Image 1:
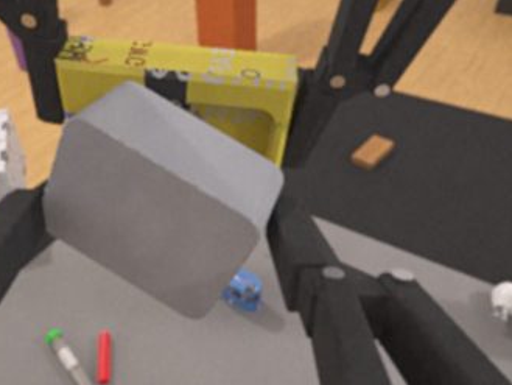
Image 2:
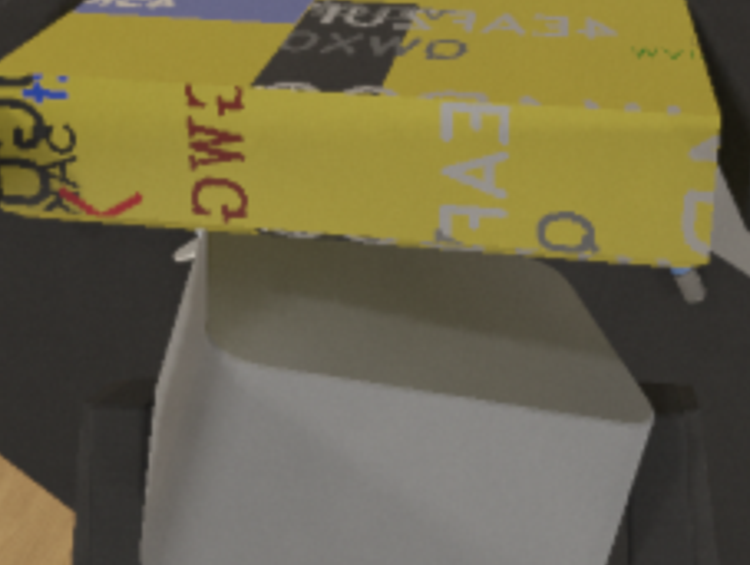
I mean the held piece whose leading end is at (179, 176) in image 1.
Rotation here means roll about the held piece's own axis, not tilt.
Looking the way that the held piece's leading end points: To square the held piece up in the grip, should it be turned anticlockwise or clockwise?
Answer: anticlockwise
